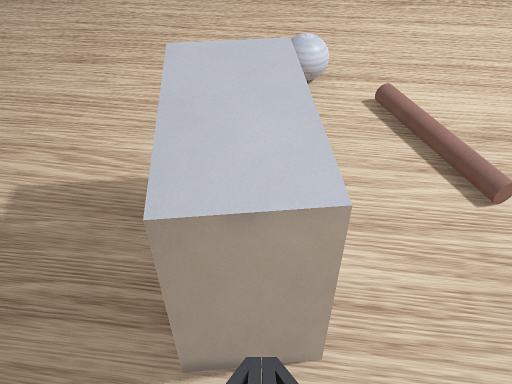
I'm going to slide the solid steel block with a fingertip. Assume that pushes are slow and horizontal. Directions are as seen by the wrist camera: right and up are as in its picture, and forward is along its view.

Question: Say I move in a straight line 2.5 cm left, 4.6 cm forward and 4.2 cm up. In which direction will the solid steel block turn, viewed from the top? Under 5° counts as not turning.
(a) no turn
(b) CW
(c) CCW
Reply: b

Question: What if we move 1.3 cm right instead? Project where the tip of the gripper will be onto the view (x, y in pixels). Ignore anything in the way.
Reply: (306, 381)

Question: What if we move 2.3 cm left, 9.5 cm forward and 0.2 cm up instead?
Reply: (213, 297)

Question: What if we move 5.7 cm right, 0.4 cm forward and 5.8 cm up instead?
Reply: (449, 184)

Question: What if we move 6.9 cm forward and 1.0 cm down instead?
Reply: (259, 338)

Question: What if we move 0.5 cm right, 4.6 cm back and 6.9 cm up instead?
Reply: (292, 121)

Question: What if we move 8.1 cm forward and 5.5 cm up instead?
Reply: (259, 192)

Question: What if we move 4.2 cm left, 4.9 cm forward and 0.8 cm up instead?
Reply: (157, 308)
